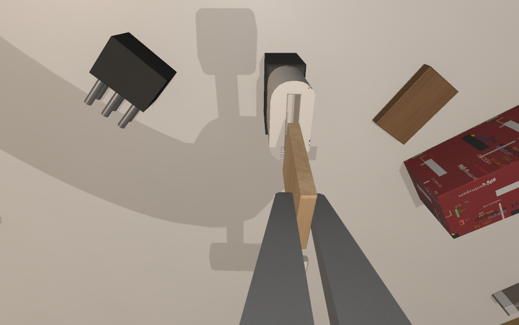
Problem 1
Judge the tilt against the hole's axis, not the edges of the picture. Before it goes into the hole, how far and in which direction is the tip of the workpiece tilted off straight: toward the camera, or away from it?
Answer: 7° toward the camera
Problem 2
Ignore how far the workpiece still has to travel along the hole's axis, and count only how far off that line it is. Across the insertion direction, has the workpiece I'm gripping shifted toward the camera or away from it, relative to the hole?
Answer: It has shifted away from the camera.
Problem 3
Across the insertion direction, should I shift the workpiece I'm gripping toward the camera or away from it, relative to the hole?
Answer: I should shift it toward the camera.
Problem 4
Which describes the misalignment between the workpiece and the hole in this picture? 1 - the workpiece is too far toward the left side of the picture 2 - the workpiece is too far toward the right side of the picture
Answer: 1
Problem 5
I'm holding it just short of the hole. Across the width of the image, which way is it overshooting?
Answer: To the left.
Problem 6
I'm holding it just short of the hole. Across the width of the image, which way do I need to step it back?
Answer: To the right.
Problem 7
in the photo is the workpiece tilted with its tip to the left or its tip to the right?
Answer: right
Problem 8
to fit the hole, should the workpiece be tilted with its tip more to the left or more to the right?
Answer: left
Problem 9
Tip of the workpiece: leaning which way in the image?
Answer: Right
